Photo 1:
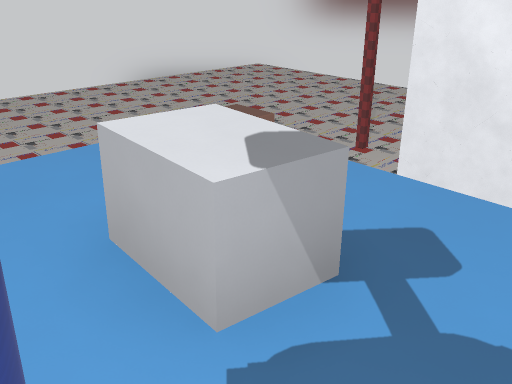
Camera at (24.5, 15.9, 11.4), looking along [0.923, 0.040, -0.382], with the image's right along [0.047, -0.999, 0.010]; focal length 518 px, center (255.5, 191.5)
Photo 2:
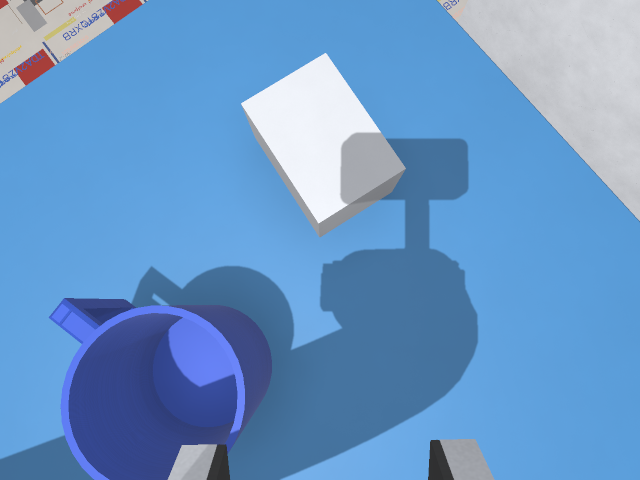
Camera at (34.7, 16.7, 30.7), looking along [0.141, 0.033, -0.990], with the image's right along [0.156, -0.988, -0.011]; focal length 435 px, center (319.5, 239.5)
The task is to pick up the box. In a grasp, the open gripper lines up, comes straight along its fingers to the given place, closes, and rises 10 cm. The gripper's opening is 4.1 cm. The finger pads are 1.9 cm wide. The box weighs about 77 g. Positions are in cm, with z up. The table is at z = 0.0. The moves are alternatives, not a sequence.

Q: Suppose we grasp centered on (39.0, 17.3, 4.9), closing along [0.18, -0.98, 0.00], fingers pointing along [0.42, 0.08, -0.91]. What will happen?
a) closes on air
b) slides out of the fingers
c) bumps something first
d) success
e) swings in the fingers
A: b

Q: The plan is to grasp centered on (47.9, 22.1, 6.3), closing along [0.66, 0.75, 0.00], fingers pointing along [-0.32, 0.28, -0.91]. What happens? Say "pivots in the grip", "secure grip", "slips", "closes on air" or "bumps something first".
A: closes on air

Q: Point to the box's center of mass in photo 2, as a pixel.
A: (322, 151)
